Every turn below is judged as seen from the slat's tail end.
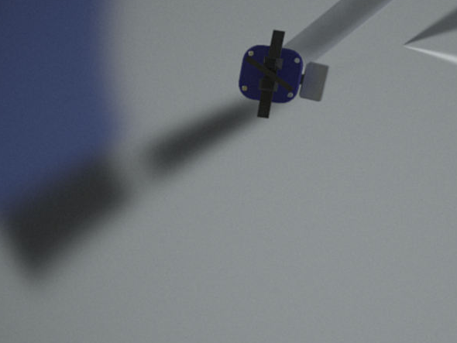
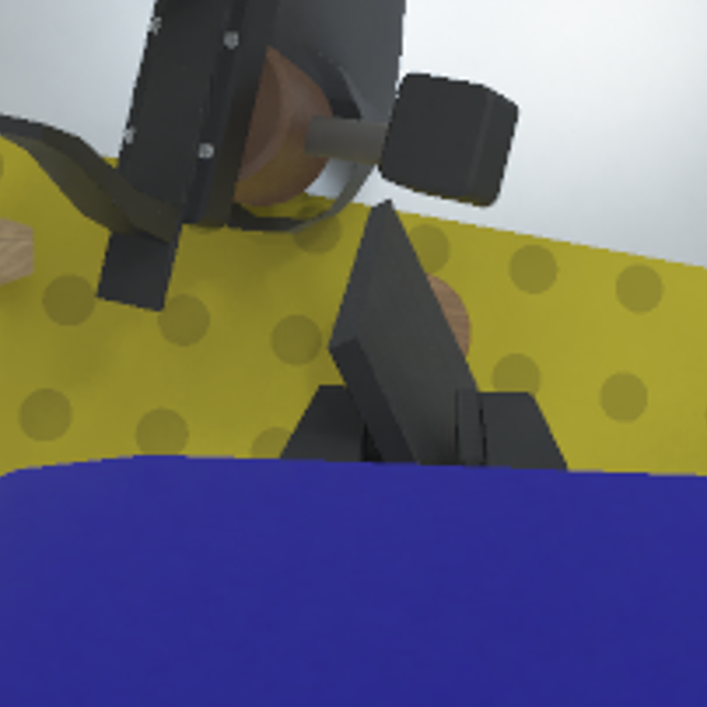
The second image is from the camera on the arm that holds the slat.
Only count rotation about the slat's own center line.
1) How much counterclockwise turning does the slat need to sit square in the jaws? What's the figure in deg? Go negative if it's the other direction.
-27
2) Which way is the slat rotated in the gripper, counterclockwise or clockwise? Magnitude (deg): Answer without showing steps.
Counterclockwise, 27 deg
